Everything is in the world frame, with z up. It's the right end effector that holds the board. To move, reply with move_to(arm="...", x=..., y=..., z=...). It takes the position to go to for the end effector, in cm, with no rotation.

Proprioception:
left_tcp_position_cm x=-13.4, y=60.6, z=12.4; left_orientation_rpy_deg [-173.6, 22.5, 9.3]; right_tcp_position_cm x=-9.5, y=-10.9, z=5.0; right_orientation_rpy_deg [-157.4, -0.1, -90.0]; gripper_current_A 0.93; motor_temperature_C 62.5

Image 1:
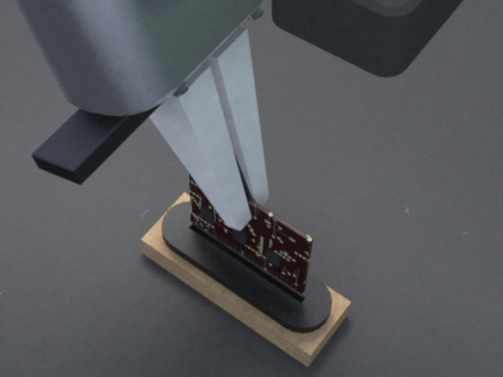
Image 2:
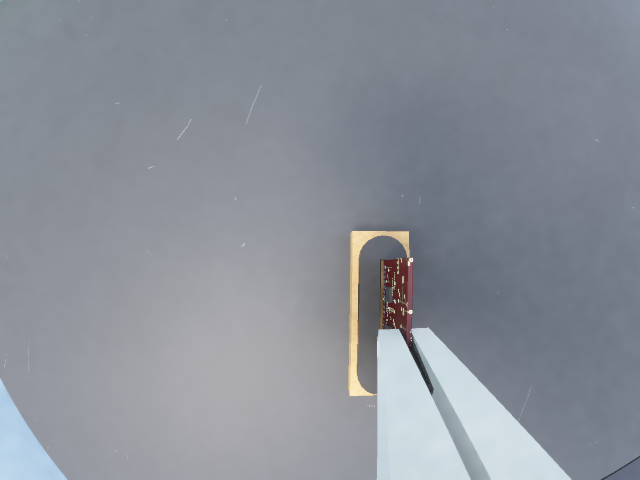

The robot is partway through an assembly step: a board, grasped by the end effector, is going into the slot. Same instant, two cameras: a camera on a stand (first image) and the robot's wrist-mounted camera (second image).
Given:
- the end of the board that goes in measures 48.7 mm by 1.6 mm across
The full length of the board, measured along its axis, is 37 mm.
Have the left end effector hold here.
move_to(arm="left", x=-13.4, y=60.6, z=12.4)
